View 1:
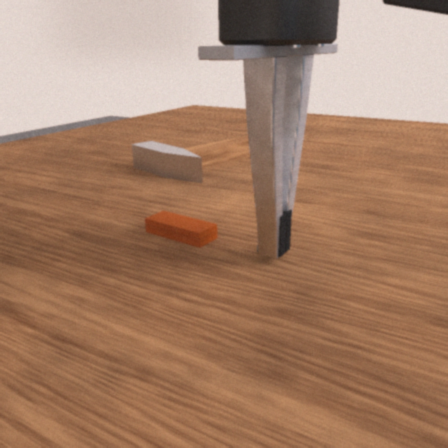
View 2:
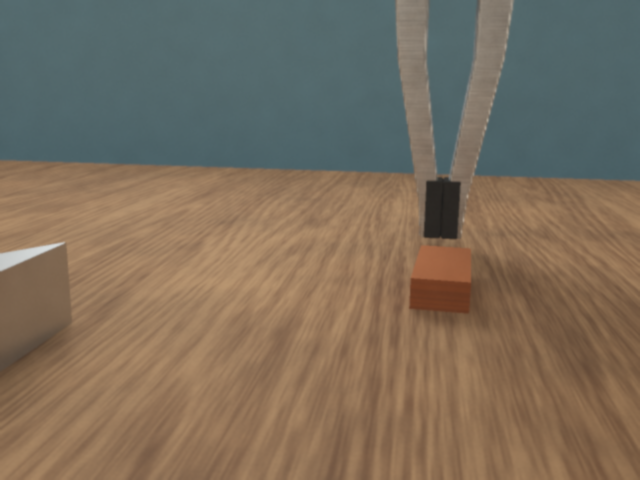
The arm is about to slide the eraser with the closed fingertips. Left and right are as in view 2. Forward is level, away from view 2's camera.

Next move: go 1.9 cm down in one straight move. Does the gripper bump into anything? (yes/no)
yes
